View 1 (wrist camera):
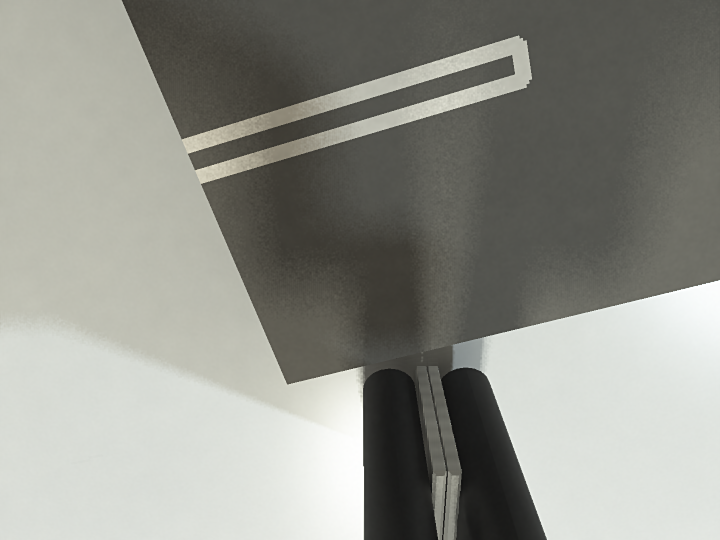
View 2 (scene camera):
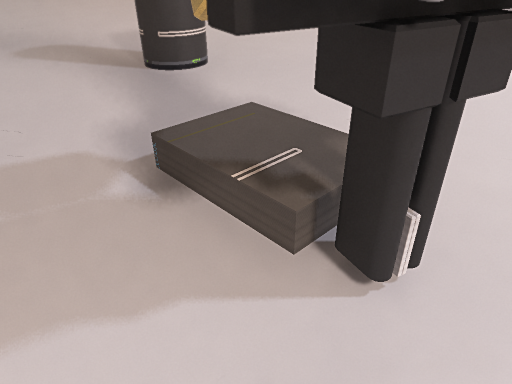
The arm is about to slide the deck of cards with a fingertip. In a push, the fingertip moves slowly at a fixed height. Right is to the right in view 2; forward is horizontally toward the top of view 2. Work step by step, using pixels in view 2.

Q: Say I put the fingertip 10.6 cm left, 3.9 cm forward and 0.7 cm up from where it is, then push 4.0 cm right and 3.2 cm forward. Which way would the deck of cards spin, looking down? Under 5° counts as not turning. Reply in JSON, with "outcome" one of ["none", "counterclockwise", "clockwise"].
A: Center of mass: [267, 159]
Path: [102, 182] to [204, 149]
Looking along the push, its line passes 2.4 cm left of the center of mass.
Pushing on the left turns it clockwise.
Answer: {"outcome": "clockwise"}
